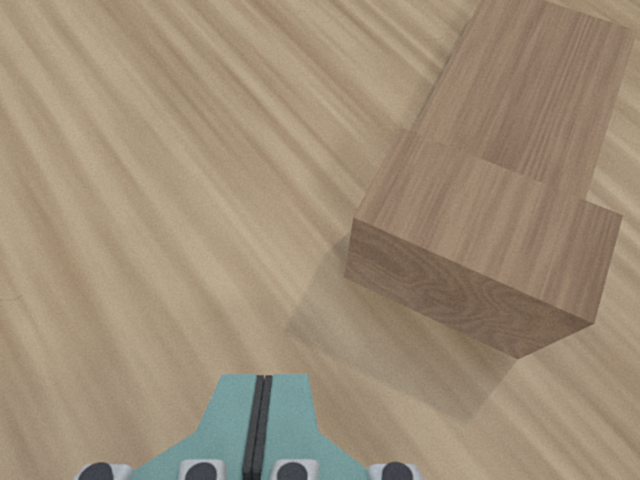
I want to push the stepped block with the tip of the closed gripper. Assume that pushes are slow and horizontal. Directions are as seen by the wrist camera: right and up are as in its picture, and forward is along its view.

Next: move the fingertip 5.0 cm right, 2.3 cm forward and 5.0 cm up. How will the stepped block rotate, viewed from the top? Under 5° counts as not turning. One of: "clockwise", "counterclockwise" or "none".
none
